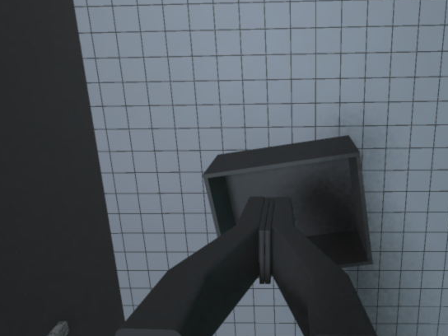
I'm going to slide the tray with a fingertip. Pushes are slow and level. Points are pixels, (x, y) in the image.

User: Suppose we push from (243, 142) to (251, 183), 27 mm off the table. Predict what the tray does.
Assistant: It slides, and turns counterclockwise by about 15° (seen from above).
